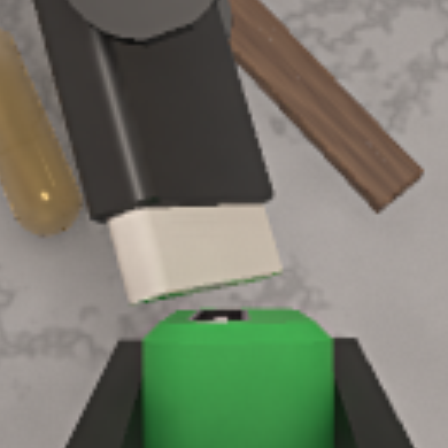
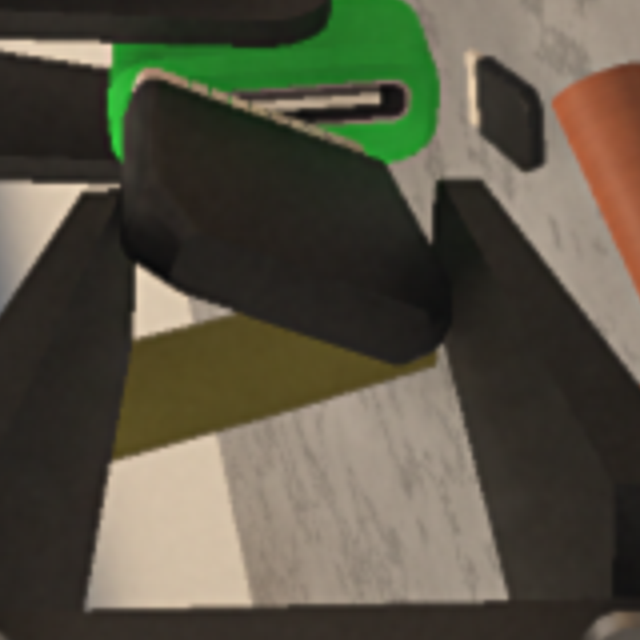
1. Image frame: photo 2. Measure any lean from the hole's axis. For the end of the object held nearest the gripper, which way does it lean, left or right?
right
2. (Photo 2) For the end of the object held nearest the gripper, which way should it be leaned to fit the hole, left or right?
left
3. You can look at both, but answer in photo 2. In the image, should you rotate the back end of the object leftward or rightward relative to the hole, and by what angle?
Leftward, 4°
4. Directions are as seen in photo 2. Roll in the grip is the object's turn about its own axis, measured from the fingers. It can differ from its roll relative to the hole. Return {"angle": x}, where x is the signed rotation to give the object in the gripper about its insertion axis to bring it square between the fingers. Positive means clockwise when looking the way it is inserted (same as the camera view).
{"angle": -25}
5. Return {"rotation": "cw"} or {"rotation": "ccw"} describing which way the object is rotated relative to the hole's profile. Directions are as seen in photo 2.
{"rotation": "cw"}
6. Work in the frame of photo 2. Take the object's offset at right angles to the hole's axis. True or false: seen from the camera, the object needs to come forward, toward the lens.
False
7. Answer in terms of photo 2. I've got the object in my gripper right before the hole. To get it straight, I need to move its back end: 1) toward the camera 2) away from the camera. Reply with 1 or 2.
2
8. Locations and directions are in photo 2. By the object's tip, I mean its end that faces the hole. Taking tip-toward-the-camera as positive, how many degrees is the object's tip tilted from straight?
-15 degrees
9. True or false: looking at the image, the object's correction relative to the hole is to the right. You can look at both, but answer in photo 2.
True
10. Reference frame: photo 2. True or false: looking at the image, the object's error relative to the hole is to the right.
False
